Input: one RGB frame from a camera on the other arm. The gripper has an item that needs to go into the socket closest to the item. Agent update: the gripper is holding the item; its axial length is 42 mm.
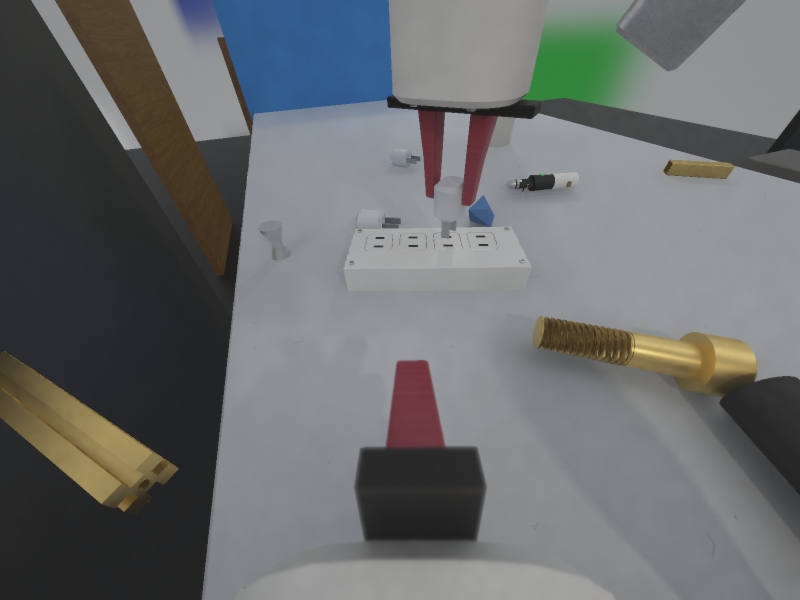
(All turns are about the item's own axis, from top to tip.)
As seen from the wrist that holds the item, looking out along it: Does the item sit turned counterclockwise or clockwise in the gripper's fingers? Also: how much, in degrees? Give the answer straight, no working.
0°
